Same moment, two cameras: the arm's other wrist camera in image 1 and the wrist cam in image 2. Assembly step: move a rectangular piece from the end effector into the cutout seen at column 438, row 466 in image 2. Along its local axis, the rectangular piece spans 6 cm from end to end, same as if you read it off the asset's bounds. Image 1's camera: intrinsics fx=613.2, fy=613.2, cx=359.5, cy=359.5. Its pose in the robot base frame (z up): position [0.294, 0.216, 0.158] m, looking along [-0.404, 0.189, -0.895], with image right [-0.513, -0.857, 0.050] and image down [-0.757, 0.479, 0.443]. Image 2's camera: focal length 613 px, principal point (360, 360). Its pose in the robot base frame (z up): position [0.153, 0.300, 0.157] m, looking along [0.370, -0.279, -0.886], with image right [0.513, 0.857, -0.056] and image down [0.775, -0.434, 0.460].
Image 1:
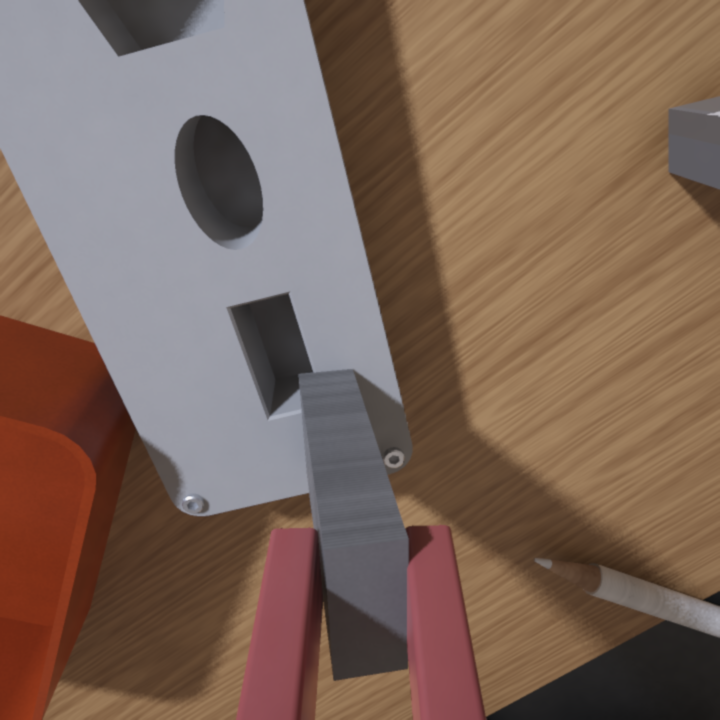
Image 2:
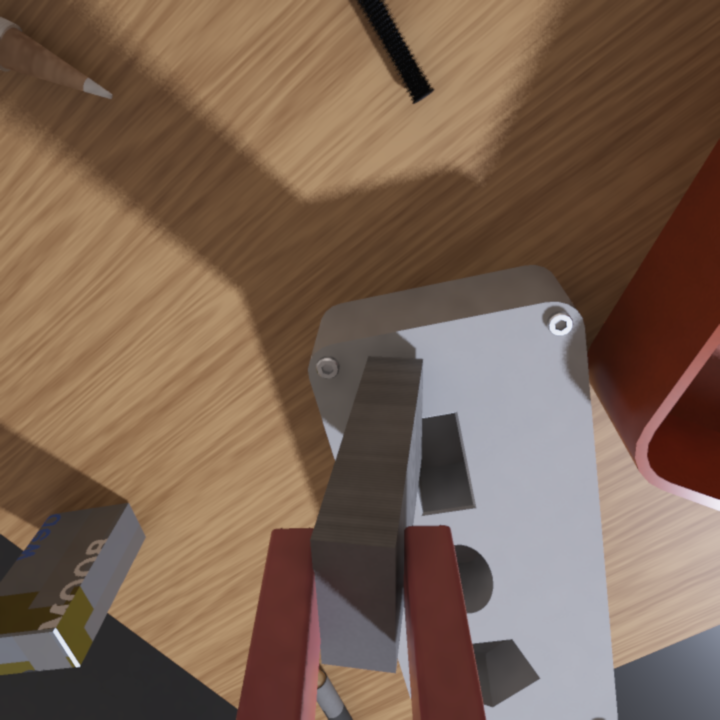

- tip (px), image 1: (328, 423)
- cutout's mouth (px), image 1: (278, 359)
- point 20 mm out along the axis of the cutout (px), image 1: (272, 401)
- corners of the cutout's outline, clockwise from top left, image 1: (229, 309), (288, 294), (323, 405), (269, 418)
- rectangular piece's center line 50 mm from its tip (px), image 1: (359, 567)
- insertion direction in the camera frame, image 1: [-0.05, -0.44, 0.89]
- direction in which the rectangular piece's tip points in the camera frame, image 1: [-0.15, -0.42, 0.89]
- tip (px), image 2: (395, 409)
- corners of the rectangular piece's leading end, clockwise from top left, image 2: (368, 356), (423, 358), (421, 459), (371, 455)
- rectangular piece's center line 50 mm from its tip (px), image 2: (365, 562)
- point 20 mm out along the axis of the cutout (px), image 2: (443, 519)
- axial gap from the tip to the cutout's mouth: 1 mm
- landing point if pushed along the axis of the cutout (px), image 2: (395, 407)
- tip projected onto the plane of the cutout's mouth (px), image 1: (328, 421)
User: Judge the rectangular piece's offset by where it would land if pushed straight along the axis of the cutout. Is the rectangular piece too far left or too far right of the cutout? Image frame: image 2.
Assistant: left
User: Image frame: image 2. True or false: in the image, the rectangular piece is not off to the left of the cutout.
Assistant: False
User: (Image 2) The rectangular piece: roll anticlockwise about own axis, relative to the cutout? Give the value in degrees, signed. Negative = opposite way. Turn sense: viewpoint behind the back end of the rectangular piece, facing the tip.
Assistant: -12
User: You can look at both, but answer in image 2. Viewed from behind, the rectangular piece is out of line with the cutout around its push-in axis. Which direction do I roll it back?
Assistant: Counterclockwise
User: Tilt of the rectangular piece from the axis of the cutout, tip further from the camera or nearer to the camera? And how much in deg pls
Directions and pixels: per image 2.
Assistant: nearer, 1 degree
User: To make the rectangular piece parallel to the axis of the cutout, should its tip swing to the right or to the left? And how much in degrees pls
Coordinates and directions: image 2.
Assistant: left, 6 degrees
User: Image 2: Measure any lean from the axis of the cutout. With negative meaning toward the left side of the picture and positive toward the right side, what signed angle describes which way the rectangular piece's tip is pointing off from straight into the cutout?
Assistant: +6°
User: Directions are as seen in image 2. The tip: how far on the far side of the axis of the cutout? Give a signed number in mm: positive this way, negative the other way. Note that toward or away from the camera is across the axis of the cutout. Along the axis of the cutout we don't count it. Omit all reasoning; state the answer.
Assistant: -19
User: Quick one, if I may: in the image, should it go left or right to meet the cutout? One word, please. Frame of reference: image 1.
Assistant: left
